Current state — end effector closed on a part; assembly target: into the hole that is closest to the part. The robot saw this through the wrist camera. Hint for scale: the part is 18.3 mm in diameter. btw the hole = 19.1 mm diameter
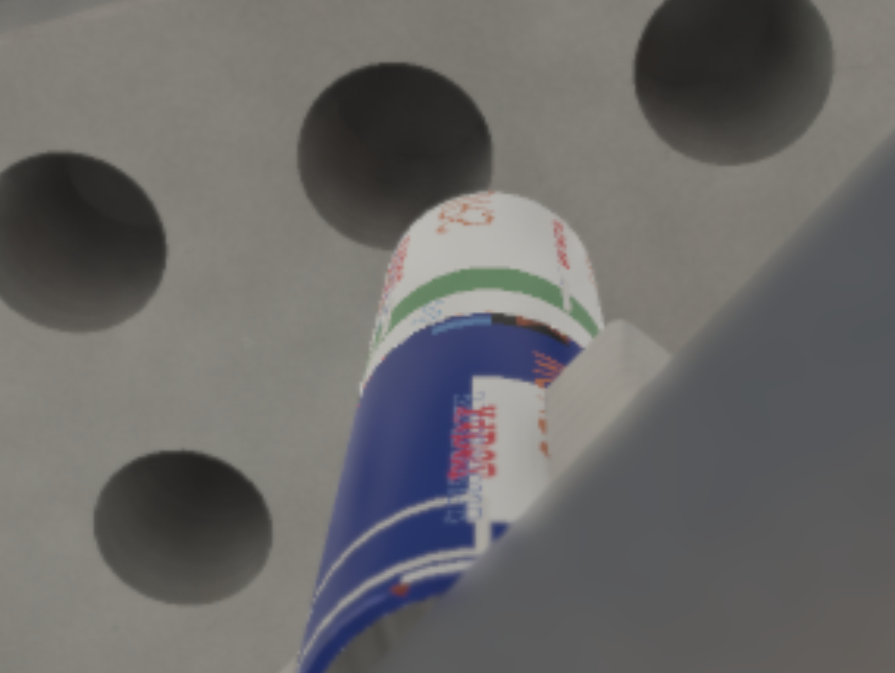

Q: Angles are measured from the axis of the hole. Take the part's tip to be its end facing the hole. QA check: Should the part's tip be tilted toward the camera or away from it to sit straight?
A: The tip should be tilted 3° toward the camera.
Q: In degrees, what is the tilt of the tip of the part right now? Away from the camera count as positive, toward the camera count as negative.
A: +3°
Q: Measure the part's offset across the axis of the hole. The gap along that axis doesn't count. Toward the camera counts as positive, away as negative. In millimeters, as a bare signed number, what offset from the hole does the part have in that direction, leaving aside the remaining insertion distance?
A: -6.2
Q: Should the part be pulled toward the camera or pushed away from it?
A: pulled
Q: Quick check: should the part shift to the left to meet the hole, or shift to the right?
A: It should shift to the left.
